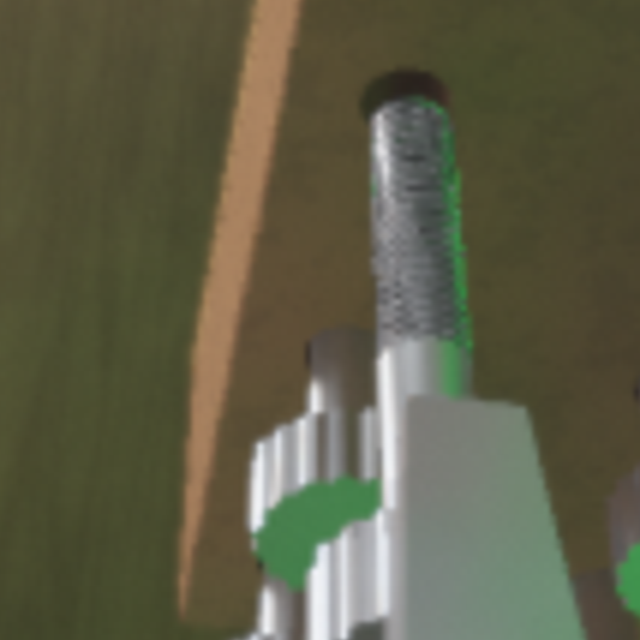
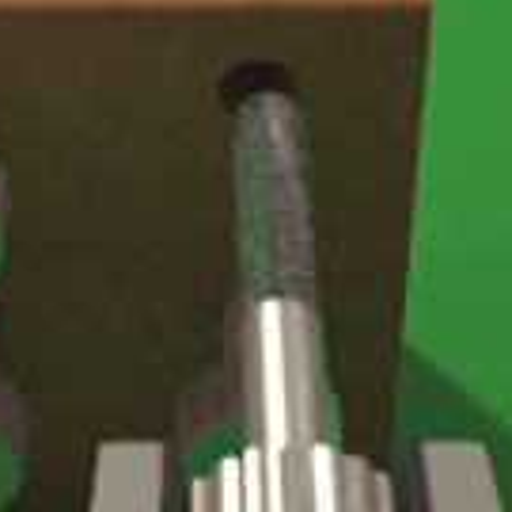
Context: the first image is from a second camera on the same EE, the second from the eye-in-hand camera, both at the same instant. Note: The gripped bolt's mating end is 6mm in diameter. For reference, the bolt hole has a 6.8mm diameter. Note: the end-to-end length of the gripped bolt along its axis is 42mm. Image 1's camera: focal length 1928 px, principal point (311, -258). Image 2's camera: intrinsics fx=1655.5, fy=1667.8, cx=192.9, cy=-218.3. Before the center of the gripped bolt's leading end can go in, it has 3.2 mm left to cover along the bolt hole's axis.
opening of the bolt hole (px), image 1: (406, 104)
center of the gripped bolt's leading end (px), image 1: (410, 126)
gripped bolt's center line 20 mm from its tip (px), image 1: (424, 349)
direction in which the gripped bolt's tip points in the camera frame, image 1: [0.00, -0.53, 0.85]
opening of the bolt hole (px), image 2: (257, 90)
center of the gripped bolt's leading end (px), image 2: (269, 117)
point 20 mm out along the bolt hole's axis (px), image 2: (267, 276)
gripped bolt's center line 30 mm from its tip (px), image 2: (287, 430)
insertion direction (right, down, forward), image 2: [0.00, -0.53, 0.85]
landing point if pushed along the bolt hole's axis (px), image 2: (267, 91)
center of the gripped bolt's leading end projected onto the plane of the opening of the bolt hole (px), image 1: (408, 95)

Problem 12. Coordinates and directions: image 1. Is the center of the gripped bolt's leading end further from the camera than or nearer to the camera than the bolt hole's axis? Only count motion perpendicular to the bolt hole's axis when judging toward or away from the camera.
nearer

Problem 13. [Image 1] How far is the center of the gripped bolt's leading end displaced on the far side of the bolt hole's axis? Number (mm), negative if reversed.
-1

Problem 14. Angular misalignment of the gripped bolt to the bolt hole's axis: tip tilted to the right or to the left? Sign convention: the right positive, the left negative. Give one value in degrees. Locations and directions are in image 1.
0
